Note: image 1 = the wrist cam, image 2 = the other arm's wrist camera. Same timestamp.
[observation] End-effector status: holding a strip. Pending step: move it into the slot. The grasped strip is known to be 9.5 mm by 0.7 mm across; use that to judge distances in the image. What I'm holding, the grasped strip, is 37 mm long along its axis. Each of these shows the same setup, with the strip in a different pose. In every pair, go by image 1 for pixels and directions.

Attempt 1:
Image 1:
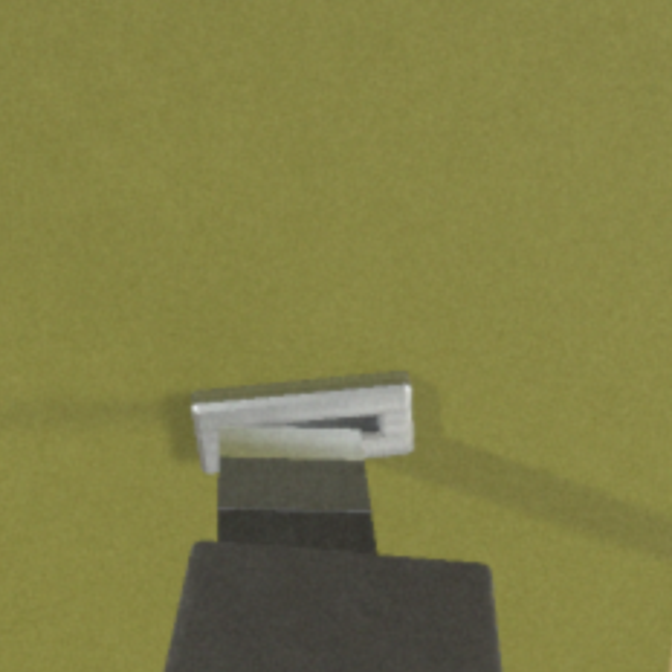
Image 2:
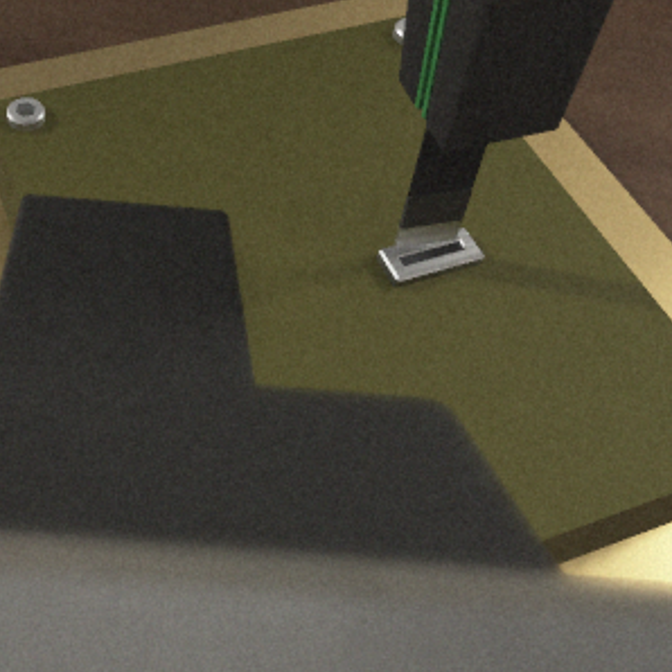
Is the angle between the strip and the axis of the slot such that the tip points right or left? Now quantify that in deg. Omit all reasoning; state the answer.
0°

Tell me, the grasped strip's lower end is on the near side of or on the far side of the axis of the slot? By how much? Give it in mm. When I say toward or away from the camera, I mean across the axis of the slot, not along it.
Near side, 1.2 mm

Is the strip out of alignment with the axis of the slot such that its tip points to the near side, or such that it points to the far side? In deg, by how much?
Far side, 8°

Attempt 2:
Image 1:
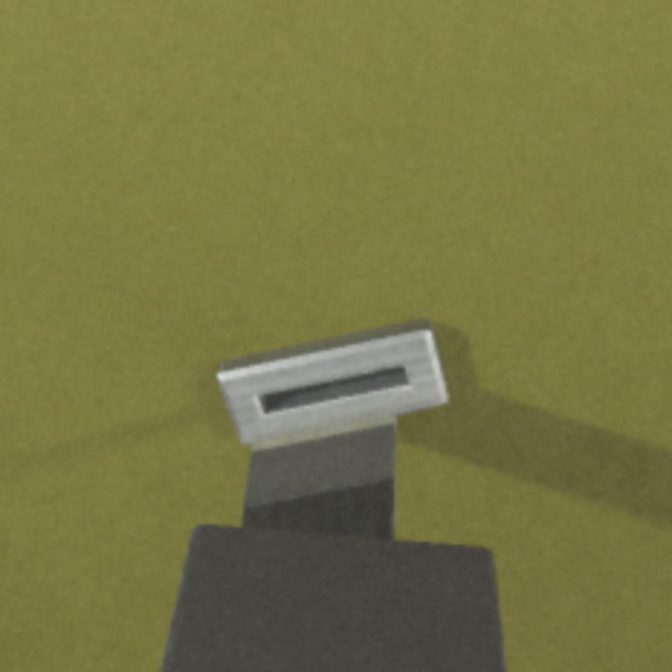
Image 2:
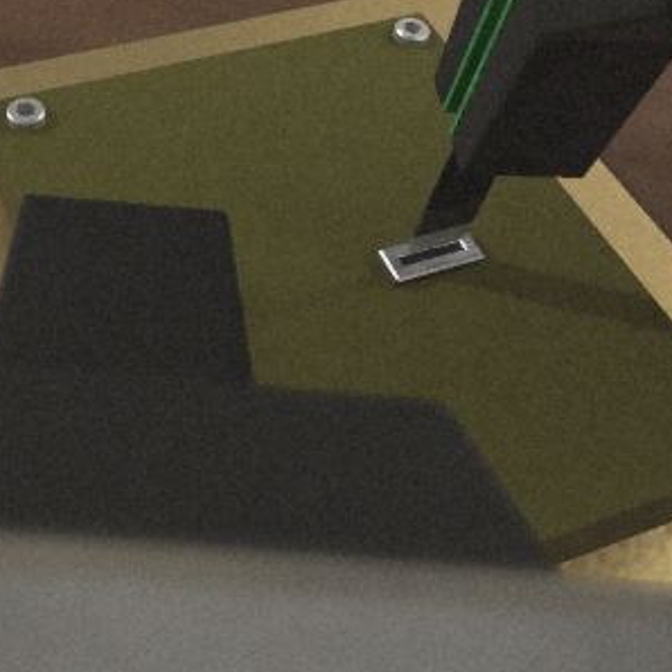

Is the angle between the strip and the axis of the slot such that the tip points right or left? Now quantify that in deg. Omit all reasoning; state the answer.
0°

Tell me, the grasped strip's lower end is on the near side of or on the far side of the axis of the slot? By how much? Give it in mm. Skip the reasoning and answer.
Far side, 0.1 mm

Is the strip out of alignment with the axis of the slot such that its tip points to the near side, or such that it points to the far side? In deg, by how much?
0°
